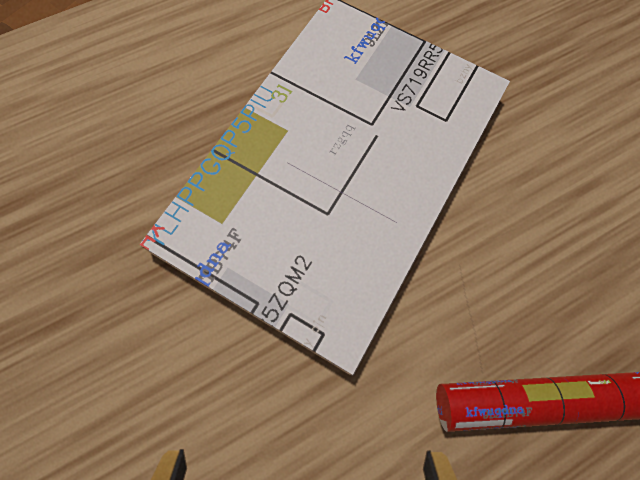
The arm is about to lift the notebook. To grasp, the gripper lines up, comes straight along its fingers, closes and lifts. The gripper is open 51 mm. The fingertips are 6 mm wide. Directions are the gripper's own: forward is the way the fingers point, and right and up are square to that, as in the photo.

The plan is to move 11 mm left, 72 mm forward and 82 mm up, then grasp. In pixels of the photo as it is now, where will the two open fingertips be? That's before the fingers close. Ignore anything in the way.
(182, 21) and (367, 26)

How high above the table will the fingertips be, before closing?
76 mm

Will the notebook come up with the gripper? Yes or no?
No

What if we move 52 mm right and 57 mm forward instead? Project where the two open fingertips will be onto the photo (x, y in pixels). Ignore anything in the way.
(386, 303) and (536, 305)

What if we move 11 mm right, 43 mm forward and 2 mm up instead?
(259, 322) and (427, 324)

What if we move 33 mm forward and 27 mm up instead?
(208, 268) and (409, 271)

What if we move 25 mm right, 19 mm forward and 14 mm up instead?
(305, 346) and (516, 348)
